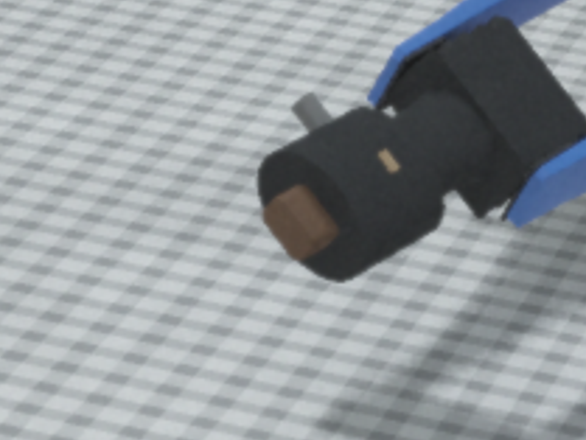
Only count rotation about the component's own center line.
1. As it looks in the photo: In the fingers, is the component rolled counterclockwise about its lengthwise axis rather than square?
no
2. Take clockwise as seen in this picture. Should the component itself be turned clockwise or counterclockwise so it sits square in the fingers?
counterclockwise
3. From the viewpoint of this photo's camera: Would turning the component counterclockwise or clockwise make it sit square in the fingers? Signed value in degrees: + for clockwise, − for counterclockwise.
-14
